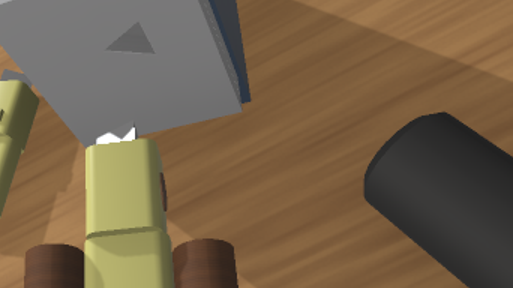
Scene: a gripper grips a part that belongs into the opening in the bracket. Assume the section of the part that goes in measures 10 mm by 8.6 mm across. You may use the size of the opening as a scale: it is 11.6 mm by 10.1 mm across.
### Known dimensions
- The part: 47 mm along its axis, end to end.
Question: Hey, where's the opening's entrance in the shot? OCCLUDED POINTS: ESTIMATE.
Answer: (132, 42)
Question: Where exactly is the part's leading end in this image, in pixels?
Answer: (123, 134)
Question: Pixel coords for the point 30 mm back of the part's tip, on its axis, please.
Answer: (129, 271)
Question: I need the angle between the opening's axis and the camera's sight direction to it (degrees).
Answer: 50 degrees
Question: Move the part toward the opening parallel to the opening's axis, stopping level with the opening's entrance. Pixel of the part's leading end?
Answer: (120, 46)
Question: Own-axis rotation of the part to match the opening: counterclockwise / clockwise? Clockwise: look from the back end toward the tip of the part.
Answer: counterclockwise
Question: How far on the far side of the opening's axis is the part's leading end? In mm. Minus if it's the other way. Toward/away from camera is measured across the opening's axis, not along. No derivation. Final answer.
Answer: +1.1
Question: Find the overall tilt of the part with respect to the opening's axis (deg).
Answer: 0 degrees
